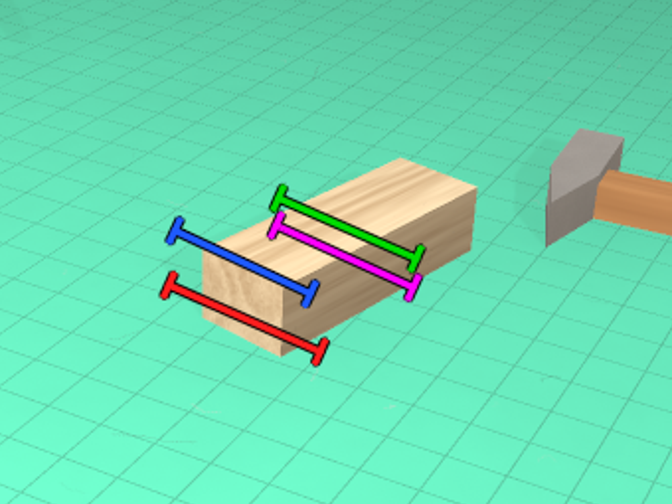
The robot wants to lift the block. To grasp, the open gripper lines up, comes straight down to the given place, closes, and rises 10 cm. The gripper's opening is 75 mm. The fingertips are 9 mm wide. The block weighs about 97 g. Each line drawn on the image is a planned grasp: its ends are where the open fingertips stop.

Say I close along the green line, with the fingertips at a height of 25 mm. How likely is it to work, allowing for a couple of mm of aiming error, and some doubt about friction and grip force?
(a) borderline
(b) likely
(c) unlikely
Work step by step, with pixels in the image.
Open fingertips: (278, 198) and (416, 258)
Way in: clear.
The fingers overlap it by 6 mm from their tips.
Width at the pads: 41 mm
Once gripped, the pads press on it head-on.
Weight: about 97 g
Center of mass: (345, 249), 1 mm horizontally from the middle of where it's gripped
The pads can hold that.
Answer: b
